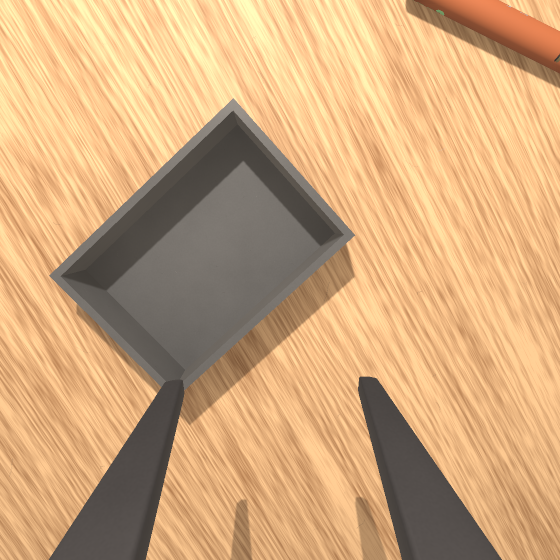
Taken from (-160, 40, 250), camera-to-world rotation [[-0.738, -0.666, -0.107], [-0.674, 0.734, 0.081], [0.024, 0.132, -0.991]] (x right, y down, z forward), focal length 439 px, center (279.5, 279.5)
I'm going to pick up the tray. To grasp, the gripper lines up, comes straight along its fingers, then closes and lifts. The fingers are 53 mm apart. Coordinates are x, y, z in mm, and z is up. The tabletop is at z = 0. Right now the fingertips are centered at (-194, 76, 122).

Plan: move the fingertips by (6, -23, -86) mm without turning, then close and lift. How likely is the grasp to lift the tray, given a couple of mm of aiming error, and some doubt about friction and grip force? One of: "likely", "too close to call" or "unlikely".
unlikely

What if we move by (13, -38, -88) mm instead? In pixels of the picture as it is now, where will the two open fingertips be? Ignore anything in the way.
(248, 248) and (356, 247)

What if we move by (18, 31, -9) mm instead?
(85, 409) and (249, 406)

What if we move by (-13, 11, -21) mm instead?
(203, 410) and (352, 407)

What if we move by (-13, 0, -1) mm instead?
(215, 411) and (387, 408)

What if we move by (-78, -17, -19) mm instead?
(390, 471) and (535, 468)

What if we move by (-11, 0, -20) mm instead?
(218, 385) and (369, 382)

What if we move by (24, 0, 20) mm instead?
(96, 355) and (306, 352)

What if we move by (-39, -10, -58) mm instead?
(292, 377) and (411, 375)
